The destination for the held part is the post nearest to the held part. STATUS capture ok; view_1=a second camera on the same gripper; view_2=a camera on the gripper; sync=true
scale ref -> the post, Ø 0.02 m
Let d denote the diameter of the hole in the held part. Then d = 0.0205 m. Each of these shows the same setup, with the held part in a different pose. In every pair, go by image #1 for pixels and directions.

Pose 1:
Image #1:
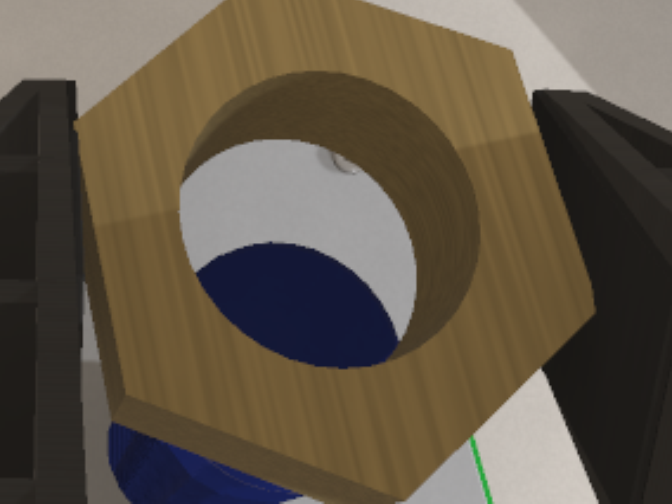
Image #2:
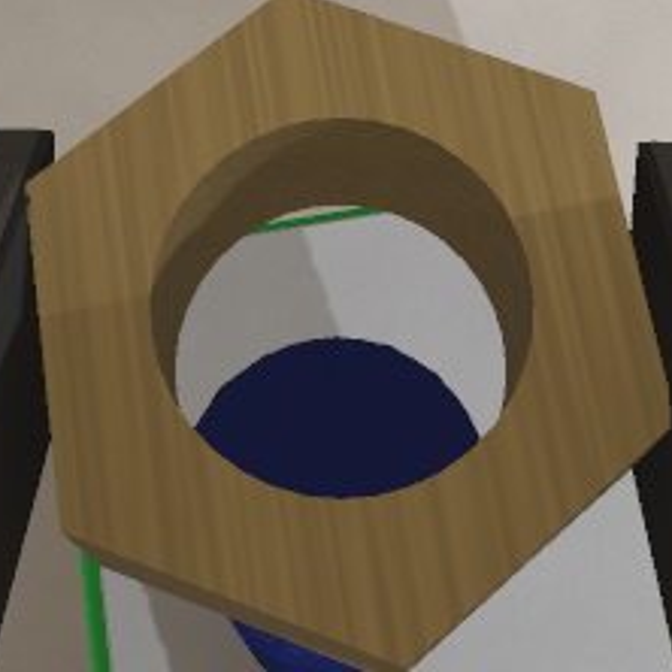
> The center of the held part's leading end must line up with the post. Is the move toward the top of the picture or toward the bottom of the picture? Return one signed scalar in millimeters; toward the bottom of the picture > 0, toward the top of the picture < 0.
7.0
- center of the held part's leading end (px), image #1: (286, 264)
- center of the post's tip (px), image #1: (284, 361)
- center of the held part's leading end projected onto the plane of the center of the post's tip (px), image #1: (280, 272)

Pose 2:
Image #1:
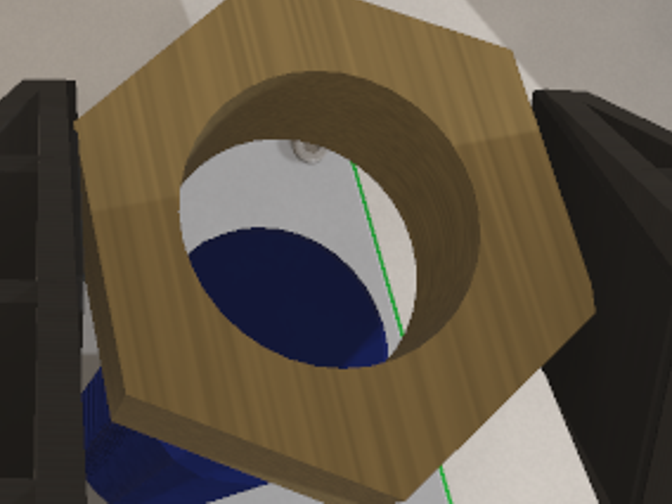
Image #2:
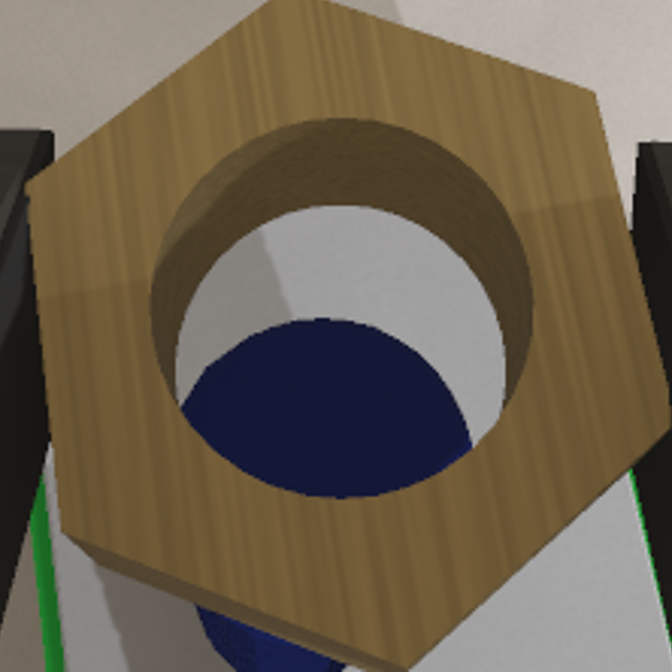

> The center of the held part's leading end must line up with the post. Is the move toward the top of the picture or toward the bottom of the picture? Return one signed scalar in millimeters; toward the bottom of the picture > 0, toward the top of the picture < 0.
5.7
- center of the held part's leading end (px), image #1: (286, 264)
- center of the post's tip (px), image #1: (271, 345)
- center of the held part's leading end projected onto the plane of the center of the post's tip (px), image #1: (276, 273)

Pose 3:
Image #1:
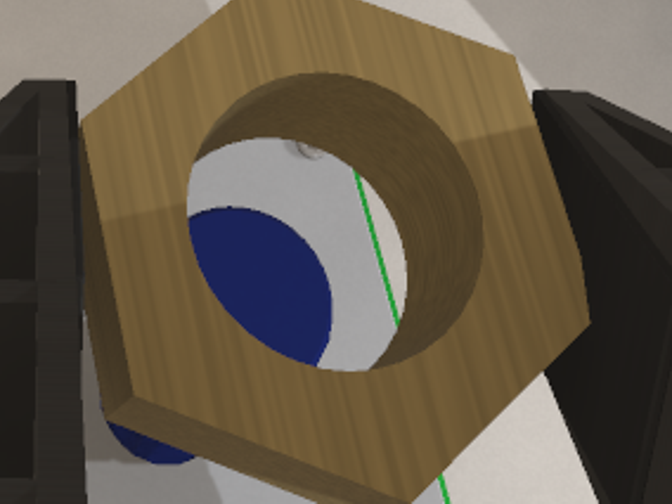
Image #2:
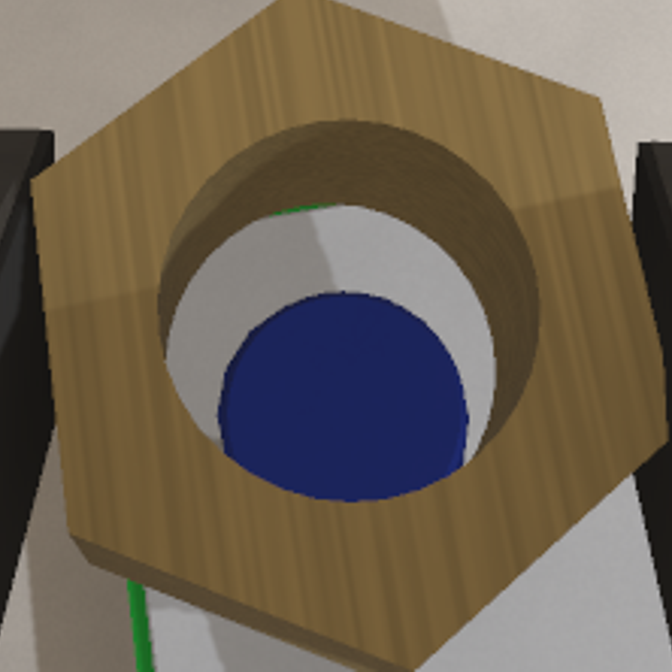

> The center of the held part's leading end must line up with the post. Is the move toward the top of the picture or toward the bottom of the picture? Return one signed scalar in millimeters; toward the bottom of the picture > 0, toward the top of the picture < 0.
-2.4
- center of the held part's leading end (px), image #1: (279, 263)
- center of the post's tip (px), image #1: (237, 300)
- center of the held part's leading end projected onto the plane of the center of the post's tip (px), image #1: (229, 325)

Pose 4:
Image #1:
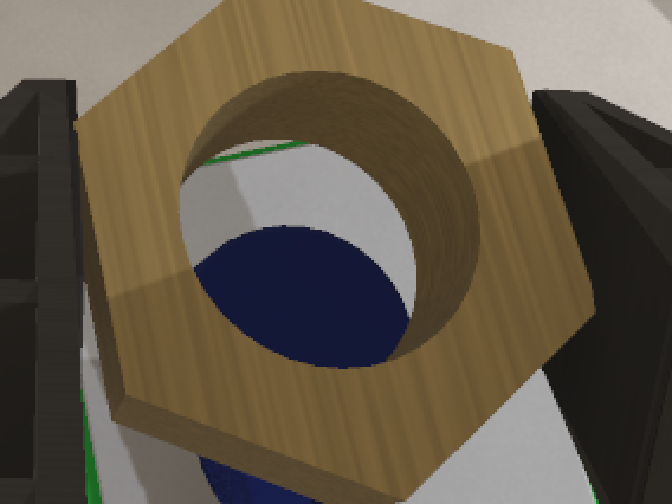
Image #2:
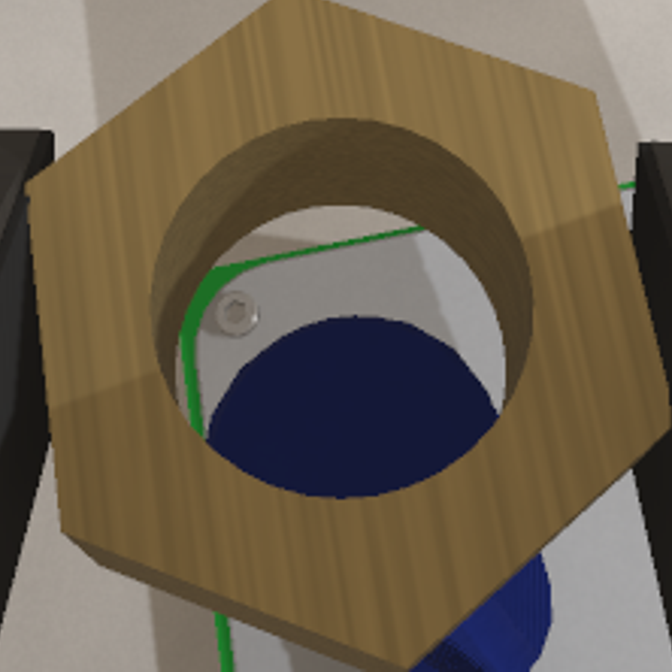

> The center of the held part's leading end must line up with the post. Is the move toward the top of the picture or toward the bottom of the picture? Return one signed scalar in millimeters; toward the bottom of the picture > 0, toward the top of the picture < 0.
5.3
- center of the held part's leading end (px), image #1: (286, 264)
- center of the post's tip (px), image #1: (292, 341)
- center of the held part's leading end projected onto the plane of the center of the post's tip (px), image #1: (285, 276)
